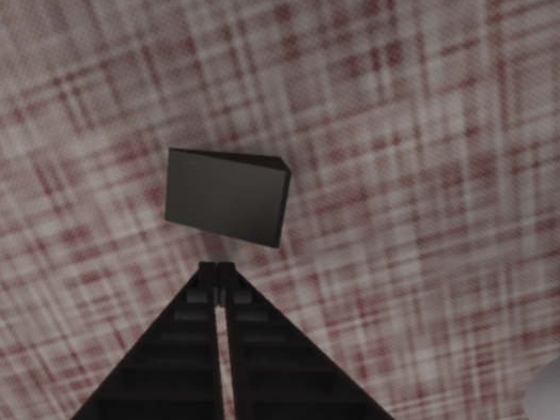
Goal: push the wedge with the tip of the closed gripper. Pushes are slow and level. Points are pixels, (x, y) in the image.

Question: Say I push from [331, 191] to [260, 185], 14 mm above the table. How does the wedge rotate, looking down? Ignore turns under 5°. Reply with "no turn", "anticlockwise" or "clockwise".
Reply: anticlockwise
